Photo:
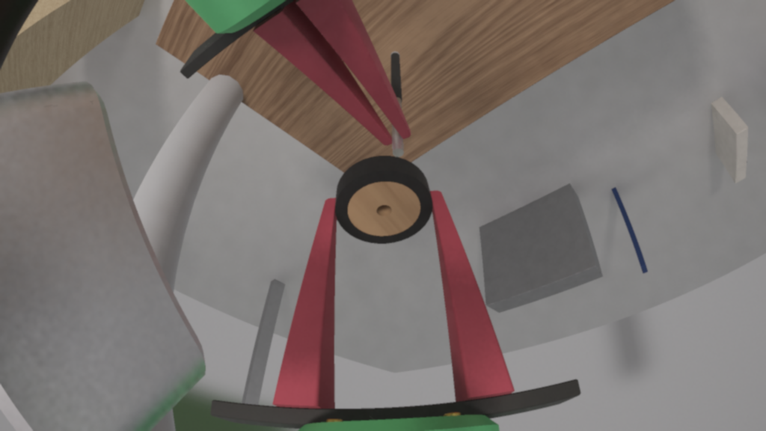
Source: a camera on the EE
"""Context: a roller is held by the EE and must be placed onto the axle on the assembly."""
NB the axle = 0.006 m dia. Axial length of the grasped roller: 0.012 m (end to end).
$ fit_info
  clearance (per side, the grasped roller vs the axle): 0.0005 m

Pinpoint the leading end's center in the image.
(382, 193)
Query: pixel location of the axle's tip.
(398, 152)
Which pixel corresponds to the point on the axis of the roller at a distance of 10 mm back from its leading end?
(383, 207)
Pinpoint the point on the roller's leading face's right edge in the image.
(428, 191)
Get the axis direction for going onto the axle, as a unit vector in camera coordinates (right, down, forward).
[0.02, -0.77, 0.63]
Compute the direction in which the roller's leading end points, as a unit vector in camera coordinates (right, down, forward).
[-0.05, -0.68, 0.73]
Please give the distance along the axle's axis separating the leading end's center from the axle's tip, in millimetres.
27.0 mm
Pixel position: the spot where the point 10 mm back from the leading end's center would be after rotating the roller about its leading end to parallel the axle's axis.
(382, 209)
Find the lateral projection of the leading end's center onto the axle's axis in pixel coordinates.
(399, 188)
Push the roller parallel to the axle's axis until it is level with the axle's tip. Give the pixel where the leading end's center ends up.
(383, 157)
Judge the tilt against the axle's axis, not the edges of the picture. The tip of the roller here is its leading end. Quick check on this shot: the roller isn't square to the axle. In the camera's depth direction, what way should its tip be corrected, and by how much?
Toward the camera, 7.6°
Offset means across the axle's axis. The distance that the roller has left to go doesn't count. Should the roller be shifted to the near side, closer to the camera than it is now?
Yes
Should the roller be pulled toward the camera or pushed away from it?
pulled
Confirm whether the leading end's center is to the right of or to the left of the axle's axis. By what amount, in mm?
left, 7.9 mm
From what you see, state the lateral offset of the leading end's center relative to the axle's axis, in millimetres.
8.6 mm
